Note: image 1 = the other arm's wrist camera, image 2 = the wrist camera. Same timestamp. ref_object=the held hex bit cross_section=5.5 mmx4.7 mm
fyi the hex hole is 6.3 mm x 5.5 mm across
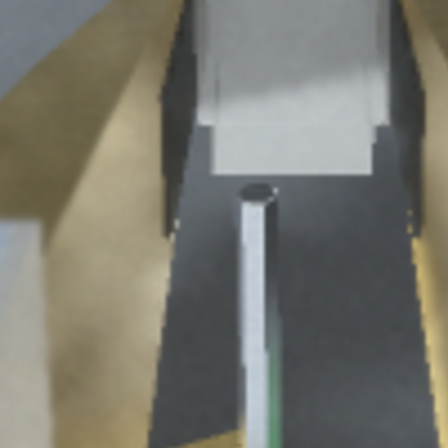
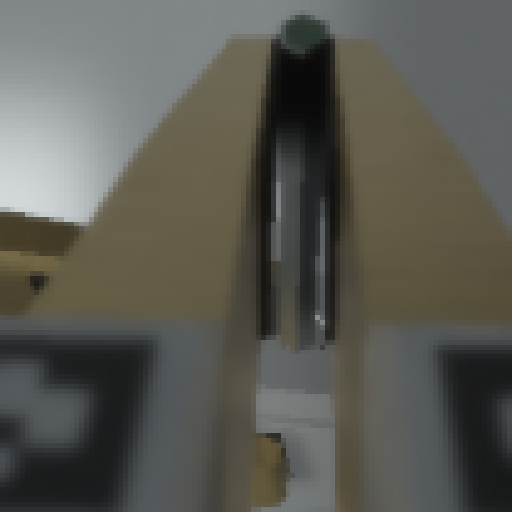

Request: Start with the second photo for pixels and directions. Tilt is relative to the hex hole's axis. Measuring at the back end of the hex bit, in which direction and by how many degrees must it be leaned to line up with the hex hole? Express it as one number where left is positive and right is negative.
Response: +2°

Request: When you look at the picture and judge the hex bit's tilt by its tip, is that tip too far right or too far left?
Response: The tip is too far left.

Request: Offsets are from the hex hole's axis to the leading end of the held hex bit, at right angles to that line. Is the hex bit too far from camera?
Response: No

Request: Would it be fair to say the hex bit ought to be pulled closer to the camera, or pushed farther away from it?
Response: pushed

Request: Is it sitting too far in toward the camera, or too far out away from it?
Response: Too far in toward the camera
